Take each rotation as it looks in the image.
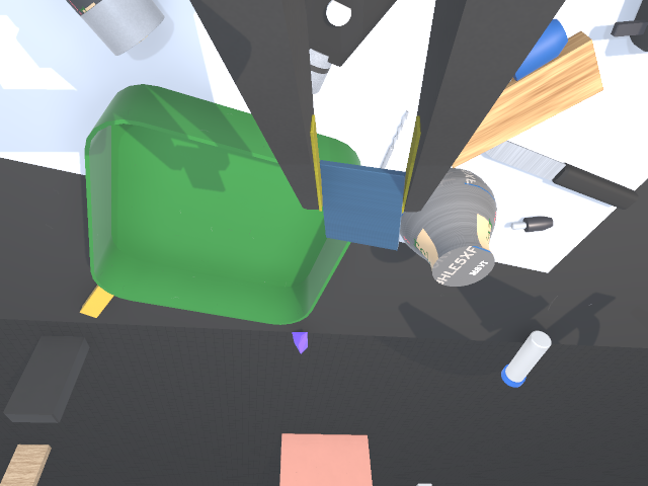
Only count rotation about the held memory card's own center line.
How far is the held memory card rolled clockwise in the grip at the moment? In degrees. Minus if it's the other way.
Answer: +13
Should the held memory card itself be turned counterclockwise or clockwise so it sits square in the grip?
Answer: Counterclockwise
